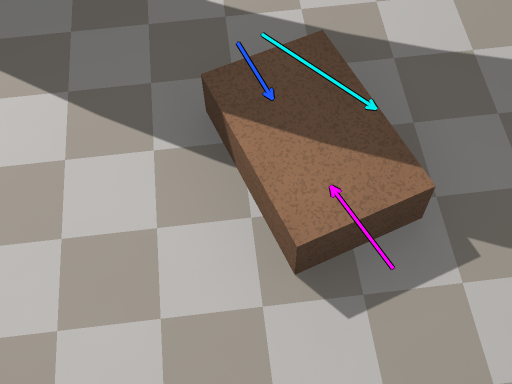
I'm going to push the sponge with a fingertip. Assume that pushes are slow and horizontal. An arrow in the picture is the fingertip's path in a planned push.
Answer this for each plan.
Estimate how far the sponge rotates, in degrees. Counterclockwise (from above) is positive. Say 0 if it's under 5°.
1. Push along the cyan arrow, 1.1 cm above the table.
-39
